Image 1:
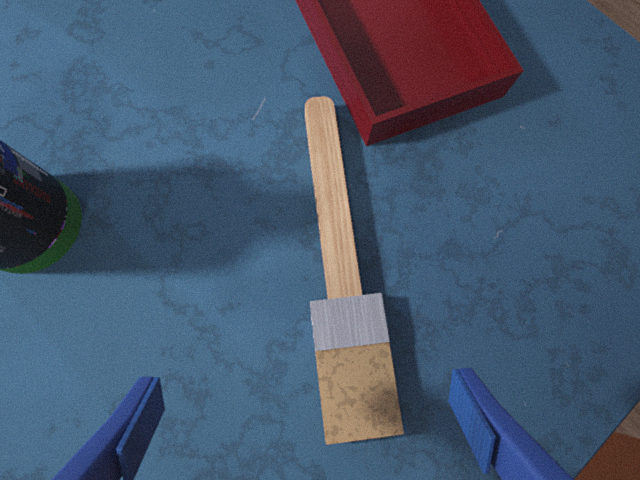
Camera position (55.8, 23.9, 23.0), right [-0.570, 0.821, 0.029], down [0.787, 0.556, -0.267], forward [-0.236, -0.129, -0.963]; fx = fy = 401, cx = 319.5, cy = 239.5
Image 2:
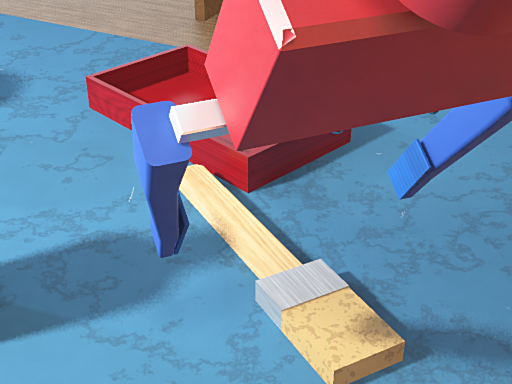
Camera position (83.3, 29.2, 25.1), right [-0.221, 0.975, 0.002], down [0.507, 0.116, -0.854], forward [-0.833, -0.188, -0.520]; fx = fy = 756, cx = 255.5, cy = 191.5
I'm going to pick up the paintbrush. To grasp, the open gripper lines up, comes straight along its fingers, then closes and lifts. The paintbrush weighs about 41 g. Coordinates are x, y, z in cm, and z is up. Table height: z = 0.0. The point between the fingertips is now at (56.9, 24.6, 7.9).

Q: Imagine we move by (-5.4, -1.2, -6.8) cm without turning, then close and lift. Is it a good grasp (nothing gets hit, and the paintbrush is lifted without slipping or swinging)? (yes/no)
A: yes
